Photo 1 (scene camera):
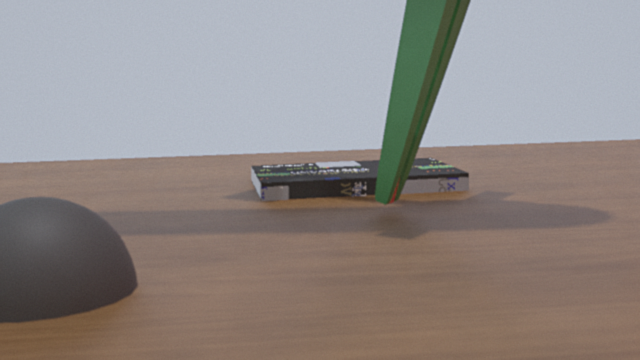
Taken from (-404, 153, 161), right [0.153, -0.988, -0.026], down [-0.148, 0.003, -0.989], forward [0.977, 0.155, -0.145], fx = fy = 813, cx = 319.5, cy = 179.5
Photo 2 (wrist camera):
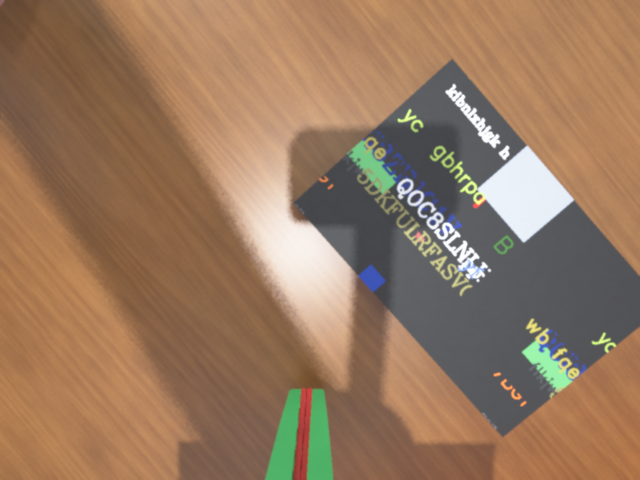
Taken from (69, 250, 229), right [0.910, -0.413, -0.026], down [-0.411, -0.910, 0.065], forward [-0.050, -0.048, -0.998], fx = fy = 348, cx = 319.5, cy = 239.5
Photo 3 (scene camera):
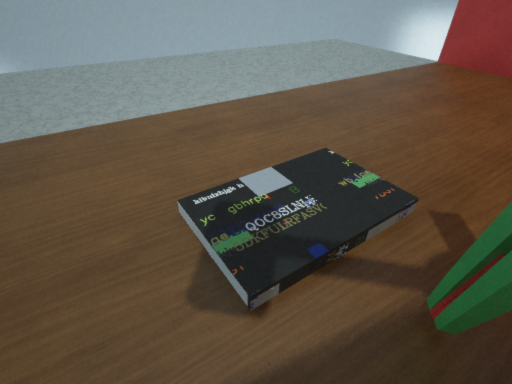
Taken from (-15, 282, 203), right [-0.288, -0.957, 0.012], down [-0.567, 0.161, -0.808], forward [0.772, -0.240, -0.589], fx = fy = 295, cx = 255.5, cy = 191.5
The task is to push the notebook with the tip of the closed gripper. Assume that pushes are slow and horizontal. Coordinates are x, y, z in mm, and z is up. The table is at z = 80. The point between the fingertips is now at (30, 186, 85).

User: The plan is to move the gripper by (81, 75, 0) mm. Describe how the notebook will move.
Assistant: It slides, and turns clockwise by about 35° (seen from above).

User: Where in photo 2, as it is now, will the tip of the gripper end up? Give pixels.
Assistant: (412, 150)

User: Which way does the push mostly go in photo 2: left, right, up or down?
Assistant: up
